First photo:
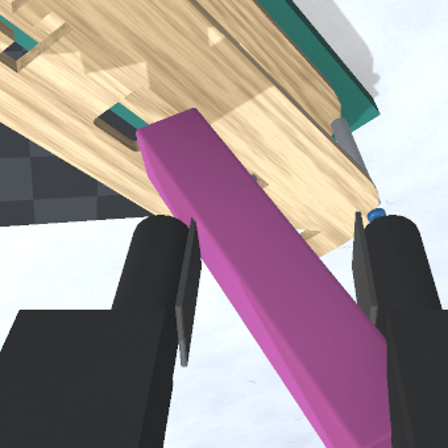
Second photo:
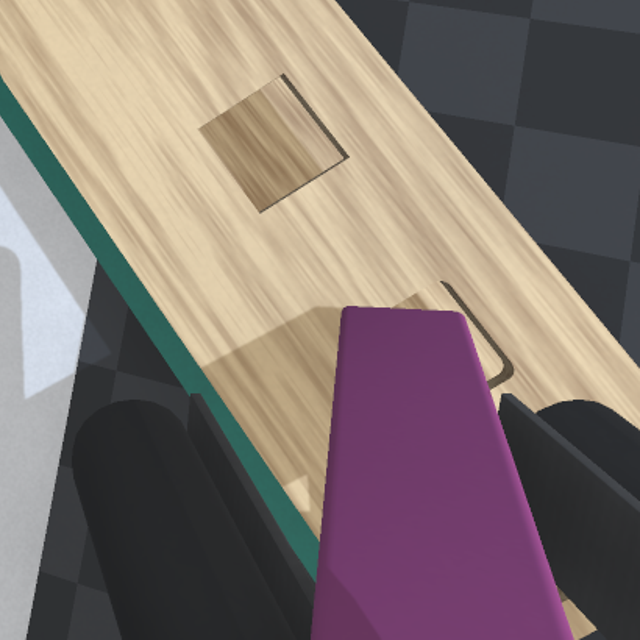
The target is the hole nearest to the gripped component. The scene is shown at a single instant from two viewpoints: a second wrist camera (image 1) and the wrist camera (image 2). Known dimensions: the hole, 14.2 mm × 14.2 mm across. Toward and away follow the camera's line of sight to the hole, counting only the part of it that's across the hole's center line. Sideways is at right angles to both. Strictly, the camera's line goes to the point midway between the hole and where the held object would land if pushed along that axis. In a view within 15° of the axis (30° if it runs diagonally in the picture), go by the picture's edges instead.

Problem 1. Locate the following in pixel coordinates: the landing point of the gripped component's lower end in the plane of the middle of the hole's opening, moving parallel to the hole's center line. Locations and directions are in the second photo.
[386, 351]

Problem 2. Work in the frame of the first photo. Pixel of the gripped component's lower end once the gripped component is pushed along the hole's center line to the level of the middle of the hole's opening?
[165, 116]

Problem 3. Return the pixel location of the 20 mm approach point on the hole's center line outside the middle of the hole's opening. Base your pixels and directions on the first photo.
[154, 193]

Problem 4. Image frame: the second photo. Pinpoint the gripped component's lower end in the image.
[405, 361]

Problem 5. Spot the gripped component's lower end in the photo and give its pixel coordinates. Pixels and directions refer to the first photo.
[171, 143]

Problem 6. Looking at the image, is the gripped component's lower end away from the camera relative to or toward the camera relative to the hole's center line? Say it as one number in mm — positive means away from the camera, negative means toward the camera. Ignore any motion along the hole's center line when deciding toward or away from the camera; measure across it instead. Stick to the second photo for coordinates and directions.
-4.8

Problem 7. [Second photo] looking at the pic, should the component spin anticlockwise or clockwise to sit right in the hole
anticlockwise

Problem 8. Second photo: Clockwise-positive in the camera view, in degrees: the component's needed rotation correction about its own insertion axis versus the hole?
-32°

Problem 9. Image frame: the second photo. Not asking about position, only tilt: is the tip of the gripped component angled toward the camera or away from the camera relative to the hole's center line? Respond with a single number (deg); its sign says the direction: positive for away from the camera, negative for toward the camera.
+8

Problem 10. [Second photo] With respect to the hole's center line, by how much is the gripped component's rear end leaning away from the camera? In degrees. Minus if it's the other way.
-8

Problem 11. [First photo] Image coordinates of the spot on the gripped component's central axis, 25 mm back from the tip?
[224, 215]

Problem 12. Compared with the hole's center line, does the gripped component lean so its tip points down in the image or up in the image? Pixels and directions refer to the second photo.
up

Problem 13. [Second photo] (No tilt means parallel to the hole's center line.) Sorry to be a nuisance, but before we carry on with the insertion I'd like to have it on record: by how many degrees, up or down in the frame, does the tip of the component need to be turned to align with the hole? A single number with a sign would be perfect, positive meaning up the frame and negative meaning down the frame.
-16°

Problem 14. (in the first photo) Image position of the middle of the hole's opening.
[139, 120]

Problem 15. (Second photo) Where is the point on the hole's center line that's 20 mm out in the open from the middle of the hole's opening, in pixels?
[495, 381]

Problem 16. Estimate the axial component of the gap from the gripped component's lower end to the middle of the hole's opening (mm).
7.9 mm

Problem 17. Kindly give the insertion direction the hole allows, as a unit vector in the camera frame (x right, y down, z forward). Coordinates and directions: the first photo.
[-0.25, -0.80, 0.55]

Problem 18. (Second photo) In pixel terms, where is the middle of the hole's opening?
[432, 352]

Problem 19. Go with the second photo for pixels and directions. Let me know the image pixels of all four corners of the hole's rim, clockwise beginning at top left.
[348, 333], [443, 276], [519, 373], [420, 430]
